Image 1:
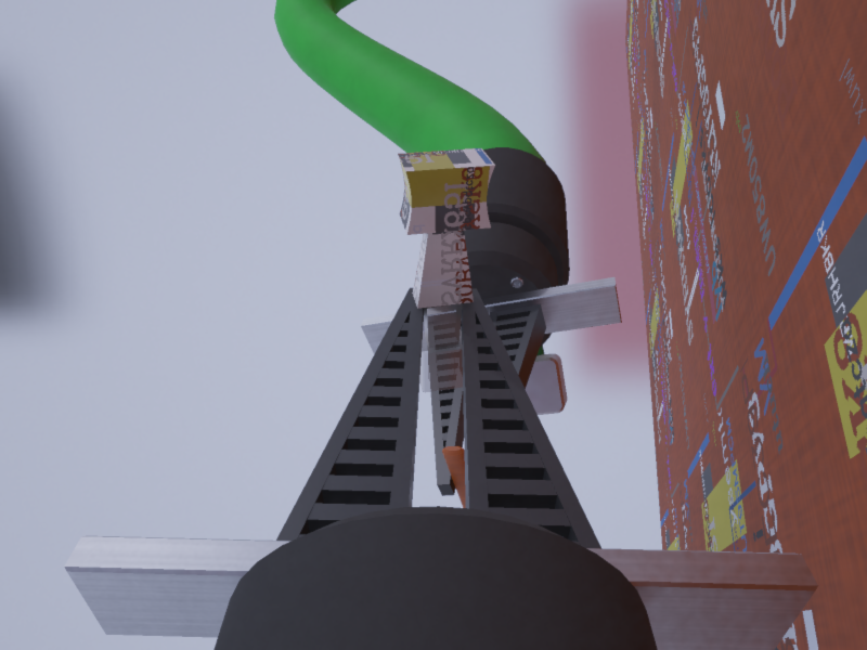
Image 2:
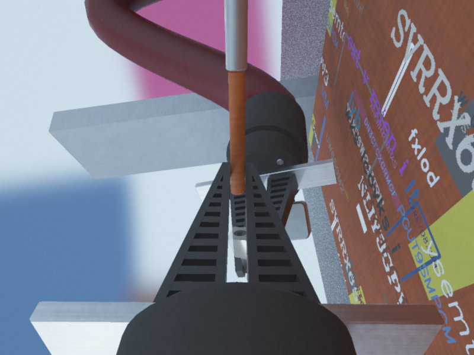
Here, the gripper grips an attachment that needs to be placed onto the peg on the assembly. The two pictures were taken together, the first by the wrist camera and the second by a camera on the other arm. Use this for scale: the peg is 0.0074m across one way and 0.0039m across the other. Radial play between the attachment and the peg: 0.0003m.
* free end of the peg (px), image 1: (452, 448)
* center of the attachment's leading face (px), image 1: (441, 379)
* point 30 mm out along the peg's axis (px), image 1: (424, 370)
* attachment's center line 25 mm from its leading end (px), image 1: (442, 310)
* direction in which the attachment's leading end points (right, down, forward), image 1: [-0.01, 0.82, 0.57]
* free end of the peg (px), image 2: (237, 193)
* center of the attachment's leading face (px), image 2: (240, 233)
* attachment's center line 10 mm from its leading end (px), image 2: (245, 245)
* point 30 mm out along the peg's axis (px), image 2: (238, 237)
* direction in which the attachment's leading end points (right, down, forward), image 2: [-0.30, -0.81, -0.50]
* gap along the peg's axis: 21.0 mm
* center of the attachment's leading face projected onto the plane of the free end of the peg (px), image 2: (239, 201)
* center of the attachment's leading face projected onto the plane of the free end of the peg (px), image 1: (459, 431)

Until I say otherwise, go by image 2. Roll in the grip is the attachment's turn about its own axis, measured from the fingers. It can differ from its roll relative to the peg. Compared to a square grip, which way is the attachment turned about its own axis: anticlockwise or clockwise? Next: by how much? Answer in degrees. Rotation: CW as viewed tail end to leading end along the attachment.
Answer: 13° anticlockwise

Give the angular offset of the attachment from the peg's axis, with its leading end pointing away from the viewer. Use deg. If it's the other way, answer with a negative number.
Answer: -2

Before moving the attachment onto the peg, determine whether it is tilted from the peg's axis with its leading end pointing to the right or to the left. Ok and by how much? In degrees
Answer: 17° left

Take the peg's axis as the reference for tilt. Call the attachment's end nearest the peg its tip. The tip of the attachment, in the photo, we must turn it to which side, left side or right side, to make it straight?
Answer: right

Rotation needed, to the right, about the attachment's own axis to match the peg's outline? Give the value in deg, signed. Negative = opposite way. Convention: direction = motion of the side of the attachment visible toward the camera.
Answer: +31

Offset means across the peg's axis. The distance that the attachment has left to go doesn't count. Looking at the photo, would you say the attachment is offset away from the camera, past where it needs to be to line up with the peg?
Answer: No

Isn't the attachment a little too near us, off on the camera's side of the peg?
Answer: Yes

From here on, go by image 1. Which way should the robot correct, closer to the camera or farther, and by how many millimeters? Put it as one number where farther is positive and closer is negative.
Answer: -6.2 mm

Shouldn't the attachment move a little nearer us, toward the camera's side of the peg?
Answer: Yes
